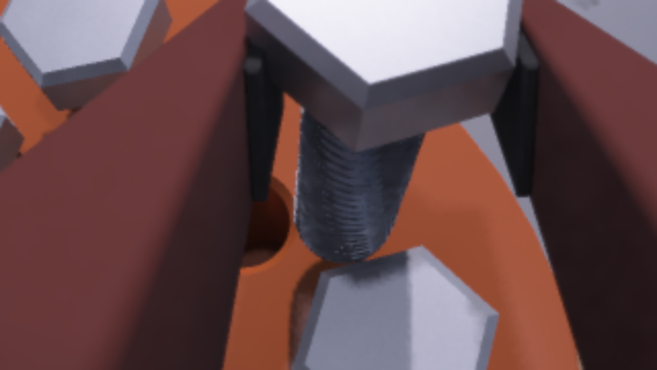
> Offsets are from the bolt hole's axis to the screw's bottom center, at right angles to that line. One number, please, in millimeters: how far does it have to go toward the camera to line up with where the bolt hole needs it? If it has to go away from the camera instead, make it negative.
-9.1 mm

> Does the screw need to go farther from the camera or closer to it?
Farther from the camera, by 9.1 mm.

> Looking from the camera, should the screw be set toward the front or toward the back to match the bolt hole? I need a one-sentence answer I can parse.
It should be set toward the back.

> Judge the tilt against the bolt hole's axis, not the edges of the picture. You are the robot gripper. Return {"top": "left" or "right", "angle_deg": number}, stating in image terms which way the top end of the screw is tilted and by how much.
{"top": "right", "angle_deg": 6}

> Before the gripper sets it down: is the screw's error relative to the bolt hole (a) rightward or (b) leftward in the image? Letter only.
a

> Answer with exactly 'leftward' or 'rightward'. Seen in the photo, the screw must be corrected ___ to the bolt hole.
leftward

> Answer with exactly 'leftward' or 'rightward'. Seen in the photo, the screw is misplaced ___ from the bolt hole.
rightward
